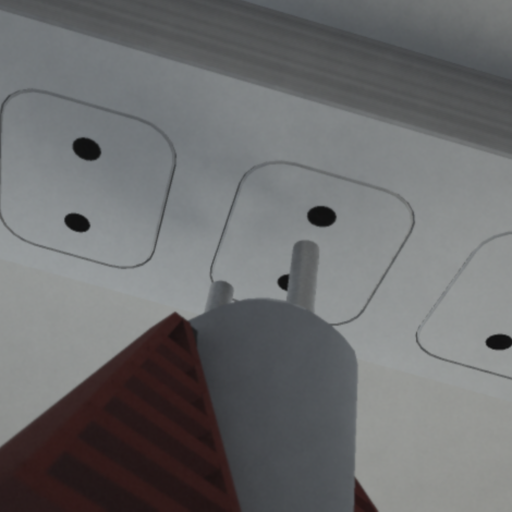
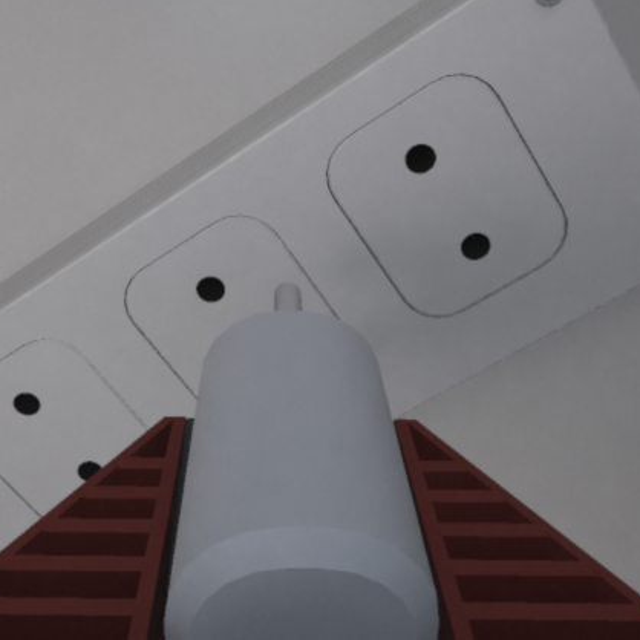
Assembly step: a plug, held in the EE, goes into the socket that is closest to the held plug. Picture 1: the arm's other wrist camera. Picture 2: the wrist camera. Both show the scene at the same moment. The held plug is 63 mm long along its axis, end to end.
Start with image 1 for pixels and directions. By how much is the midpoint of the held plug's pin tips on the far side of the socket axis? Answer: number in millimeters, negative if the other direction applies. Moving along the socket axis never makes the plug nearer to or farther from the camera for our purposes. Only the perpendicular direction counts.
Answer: -4.0
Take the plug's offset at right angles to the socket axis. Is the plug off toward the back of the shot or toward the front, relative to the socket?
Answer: Toward the front
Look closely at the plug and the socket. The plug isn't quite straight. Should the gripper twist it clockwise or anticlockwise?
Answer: anticlockwise
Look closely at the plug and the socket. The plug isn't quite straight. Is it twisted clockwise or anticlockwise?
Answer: clockwise
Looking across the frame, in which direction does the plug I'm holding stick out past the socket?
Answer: To the left.
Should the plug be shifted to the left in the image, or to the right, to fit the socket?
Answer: It should be shifted to the right.
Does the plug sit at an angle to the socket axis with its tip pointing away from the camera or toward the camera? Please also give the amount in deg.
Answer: 0 deg
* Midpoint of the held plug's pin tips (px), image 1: [262, 267]
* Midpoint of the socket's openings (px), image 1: [305, 251]
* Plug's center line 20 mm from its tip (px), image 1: [246, 364]
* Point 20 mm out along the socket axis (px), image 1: [295, 338]
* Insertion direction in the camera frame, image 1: [0.16, -0.66, 0.73]
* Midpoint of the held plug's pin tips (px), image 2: [286, 343]
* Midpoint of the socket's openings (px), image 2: [241, 328]
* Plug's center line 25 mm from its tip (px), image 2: [290, 435]
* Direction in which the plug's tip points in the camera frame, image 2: [0.00, -0.37, 0.93]
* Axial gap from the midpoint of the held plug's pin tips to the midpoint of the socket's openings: 9.2 mm
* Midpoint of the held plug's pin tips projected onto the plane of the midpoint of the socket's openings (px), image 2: [284, 317]
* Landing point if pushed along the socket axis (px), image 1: [268, 230]
